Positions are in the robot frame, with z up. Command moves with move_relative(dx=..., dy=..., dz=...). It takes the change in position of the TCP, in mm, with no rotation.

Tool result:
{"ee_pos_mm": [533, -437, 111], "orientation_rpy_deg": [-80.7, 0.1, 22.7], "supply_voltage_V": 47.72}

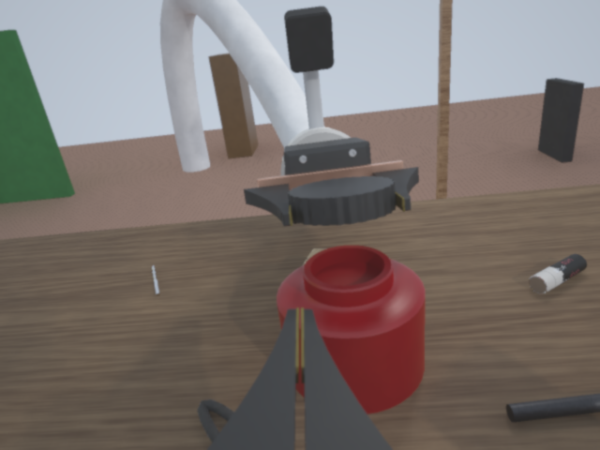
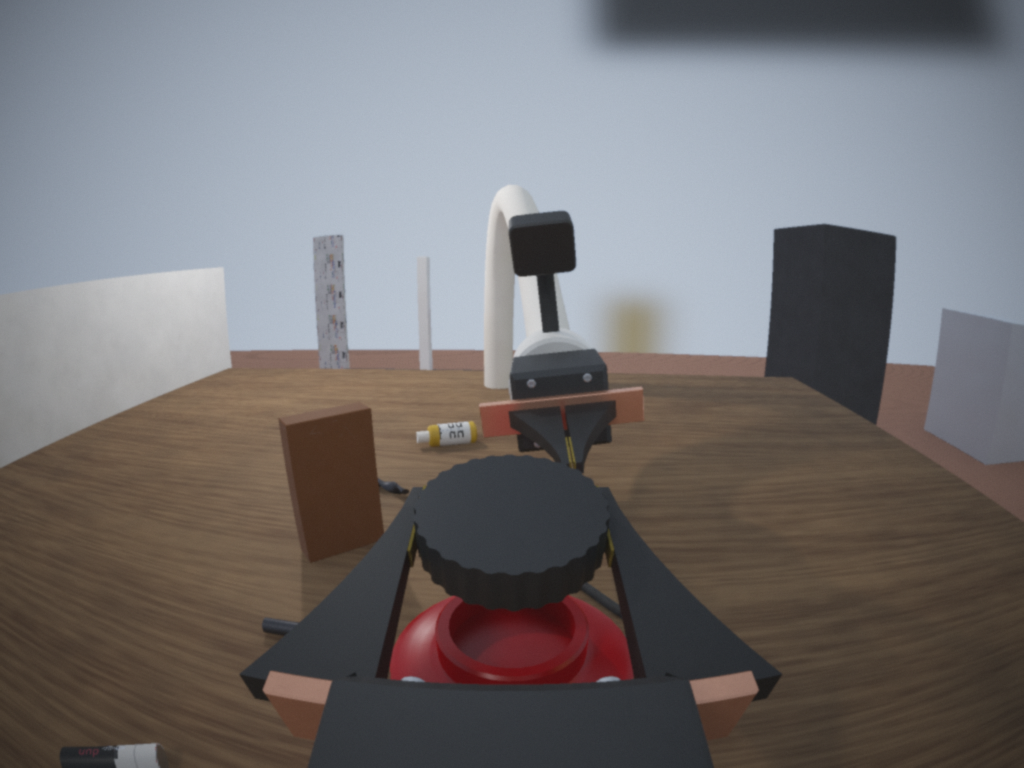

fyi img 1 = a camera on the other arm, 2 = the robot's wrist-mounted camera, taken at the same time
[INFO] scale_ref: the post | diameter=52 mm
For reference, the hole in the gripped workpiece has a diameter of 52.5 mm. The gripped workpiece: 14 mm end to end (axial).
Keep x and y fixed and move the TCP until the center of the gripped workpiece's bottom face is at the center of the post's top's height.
move_relative(dx=0, dy=0, dz=-34)
